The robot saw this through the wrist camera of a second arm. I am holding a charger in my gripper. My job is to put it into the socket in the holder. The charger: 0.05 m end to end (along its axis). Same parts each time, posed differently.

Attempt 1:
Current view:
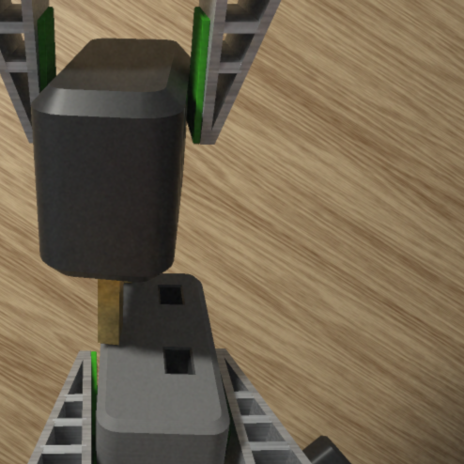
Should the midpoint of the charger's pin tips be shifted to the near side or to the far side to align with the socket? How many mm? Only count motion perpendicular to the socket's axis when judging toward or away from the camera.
near side, 5.2 mm

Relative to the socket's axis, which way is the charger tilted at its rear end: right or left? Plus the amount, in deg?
0°

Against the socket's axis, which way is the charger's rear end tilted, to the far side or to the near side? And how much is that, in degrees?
0°
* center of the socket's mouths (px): (174, 324)
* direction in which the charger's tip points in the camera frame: [0.01, 0.87, 0.50]

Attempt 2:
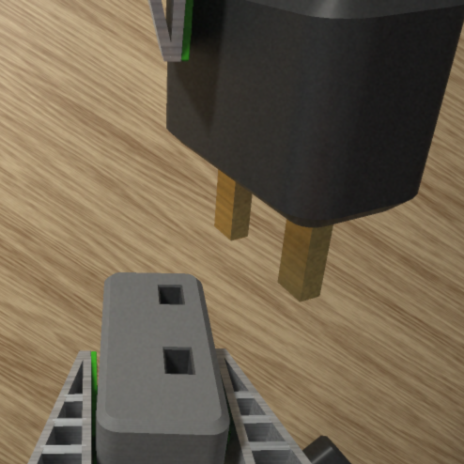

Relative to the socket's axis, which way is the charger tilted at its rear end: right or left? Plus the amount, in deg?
left, 2°

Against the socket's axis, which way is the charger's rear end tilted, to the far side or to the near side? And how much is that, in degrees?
near side, 3°
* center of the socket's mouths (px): (174, 324)
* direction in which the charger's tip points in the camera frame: [0.05, 0.85, 0.53]

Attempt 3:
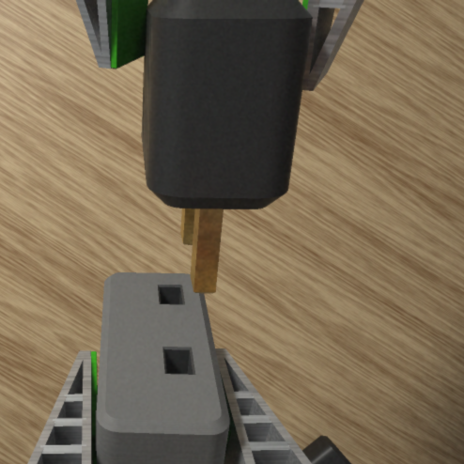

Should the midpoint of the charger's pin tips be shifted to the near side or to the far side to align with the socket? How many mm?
near side, 7.7 mm

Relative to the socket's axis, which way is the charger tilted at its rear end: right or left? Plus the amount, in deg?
left, 1°

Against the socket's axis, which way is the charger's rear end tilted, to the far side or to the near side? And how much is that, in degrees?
far side, 5°
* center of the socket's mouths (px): (174, 324)
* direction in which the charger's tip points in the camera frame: [0.00, 0.91, 0.42]

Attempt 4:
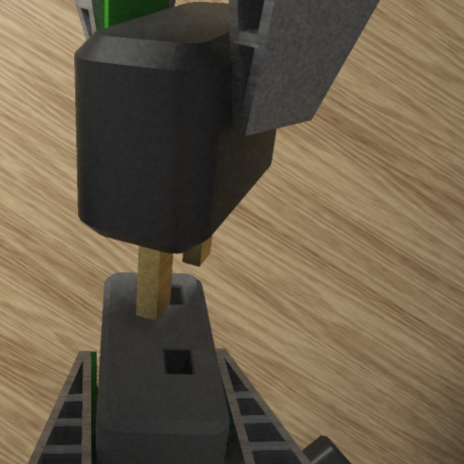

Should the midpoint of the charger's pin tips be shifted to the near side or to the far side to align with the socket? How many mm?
near side, 3.3 mm

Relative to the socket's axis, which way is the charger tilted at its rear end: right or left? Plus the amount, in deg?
0°

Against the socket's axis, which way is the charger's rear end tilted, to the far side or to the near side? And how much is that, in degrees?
0°
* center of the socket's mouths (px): (174, 324)
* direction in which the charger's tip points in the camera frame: [0.01, 0.87, 0.50]

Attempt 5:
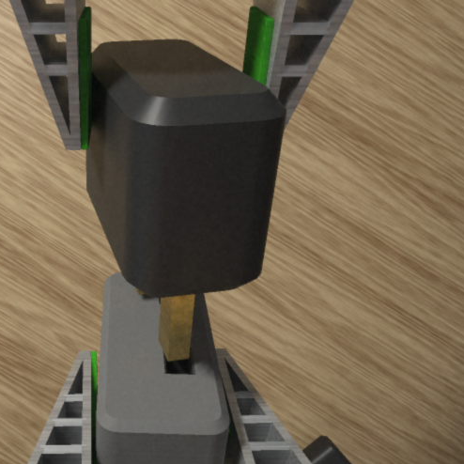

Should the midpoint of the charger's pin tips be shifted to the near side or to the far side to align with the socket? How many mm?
near side, 0.2 mm

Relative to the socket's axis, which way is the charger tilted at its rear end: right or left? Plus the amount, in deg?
0°

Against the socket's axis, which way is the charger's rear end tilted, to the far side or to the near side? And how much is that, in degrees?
0°
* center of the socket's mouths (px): (174, 324)
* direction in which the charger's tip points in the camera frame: [0.01, 0.87, 0.50]

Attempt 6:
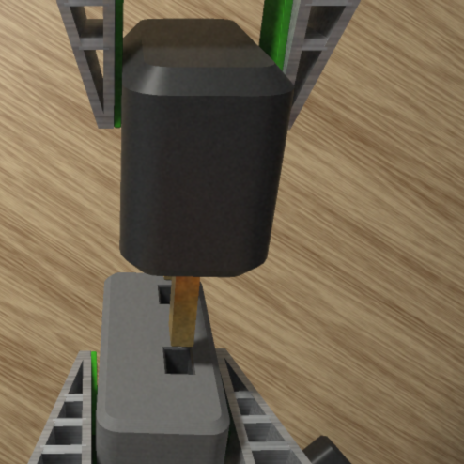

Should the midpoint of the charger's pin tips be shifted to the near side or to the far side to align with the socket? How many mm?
0.0 mm

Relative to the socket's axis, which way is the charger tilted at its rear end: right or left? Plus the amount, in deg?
0°

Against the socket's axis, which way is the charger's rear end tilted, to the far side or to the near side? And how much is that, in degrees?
0°
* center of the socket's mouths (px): (174, 324)
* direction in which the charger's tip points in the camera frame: [0.01, 0.87, 0.50]

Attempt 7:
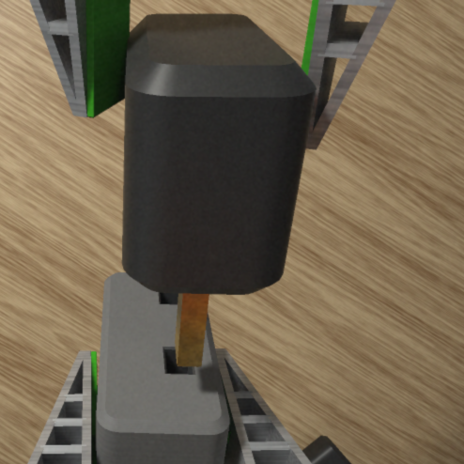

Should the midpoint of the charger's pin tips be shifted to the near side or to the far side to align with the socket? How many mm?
far side, 7.4 mm

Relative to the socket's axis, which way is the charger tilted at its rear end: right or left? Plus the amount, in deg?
0°

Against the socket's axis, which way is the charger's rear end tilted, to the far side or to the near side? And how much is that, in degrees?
0°
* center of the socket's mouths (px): (174, 324)
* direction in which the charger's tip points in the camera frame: [0.01, 0.87, 0.50]
